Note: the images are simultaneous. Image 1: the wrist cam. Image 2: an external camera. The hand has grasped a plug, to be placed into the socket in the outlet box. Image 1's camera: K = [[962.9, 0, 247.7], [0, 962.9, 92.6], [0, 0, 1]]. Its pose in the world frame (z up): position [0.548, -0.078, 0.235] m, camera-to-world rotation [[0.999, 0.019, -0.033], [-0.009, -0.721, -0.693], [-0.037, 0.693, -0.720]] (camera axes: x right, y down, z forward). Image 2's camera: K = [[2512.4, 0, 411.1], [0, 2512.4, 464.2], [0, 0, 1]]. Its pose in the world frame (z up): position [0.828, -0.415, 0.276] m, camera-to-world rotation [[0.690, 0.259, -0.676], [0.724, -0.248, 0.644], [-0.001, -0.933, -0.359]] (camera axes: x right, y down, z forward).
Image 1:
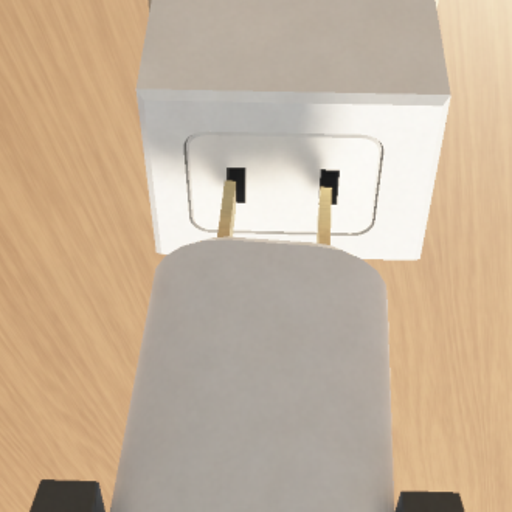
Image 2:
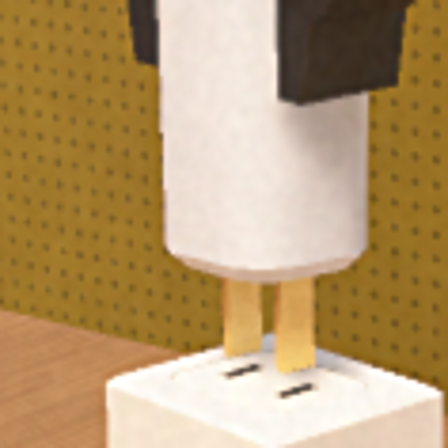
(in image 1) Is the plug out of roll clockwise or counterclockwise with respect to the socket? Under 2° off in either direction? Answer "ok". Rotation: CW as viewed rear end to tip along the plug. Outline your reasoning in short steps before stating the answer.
Across its tip, its midline runs from [224, 194] to [330, 201]
Matched to the socket, that would run from [224, 195] to [330, 201]
So it's rolled about 1° clockwise
Answer: ok
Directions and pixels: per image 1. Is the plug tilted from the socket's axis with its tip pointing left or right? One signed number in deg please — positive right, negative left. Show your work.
Tip at [277, 198]
30 mm back along its center line: [262, 398]
If it were straight, that would be at [273, 404]
The difference has a component of 11.1 px left
At about 8.93 px/mm, that's 11.1 / 8.93 = 1.2 mm
Its rear end leans asin(1.2 / 30) = 2° that way, so its tip points right
Answer: 2
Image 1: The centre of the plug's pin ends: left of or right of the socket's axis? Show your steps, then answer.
Tip at [277, 198], socket at [282, 186]
Gap along the axis ≈ 2.7 mm
Pushed straight in, it lands at [277, 183]
Its miss has a component of 5.0 px left
Scale that way ≈ 7.3 px/mm
Offset = 5.0 / 7.3 = 0.7 mm
Answer: Left
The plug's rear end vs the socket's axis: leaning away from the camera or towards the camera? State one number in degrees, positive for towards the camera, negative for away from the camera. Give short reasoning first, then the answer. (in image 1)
Tip at [277, 198]
30 mm back along its center line: [262, 398]
If it were straight, that would be at [273, 404]
The difference has a component of 4.9 px towards the camera
At about 4.46 px/mm, that's 4.9 / 4.46 = 1.1 mm
Its rear end leans asin(1.1 / 30) = 2° that way, so its tip points away from the camera
Answer: 2
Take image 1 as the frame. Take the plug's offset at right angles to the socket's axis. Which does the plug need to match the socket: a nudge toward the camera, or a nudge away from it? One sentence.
It needs a nudge away from the camera.
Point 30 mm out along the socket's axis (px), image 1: [279, 385]
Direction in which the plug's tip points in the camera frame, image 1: [0.08, -0.66, 0.74]
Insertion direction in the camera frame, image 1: [0.04, -0.69, 0.72]
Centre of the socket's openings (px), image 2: [268, 381]
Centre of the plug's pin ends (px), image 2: [268, 362]
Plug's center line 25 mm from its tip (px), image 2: [265, 202]
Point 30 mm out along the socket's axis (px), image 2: [264, 191]
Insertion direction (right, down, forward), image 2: [0.00, 0.93, 0.36]
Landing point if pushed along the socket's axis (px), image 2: [269, 379]
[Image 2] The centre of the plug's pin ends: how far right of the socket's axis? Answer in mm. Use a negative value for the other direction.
0.1
